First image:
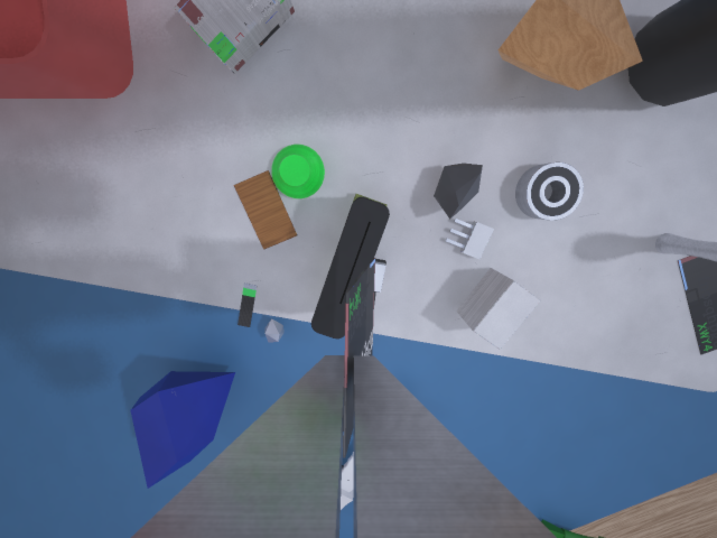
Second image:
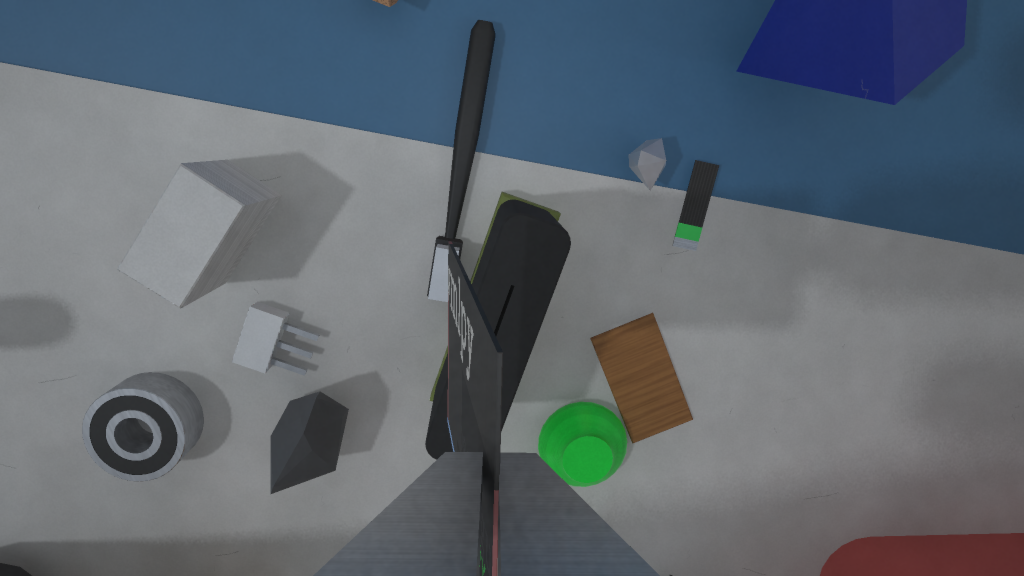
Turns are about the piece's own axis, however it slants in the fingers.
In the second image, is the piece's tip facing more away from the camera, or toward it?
Away

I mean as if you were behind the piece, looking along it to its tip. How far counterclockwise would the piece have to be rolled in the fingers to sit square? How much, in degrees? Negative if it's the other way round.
0

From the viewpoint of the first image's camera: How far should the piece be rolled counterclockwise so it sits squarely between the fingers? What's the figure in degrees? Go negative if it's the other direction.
0
